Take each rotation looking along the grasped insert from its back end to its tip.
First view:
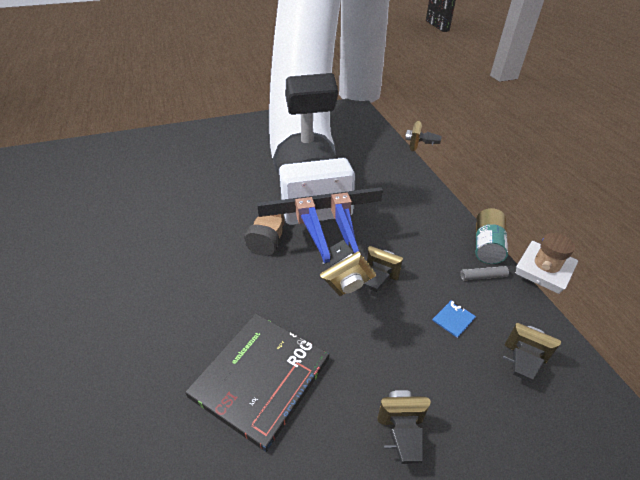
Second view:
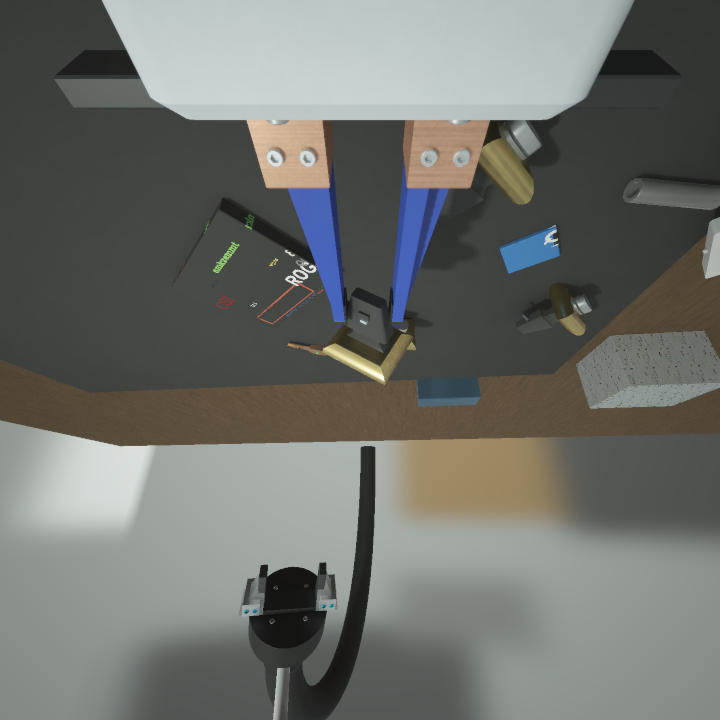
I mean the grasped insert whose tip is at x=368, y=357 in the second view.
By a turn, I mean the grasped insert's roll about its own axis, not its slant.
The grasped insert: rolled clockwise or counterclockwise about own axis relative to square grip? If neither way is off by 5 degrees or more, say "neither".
clockwise
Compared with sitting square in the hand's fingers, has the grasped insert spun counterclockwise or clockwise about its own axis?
clockwise
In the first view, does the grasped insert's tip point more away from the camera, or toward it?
toward
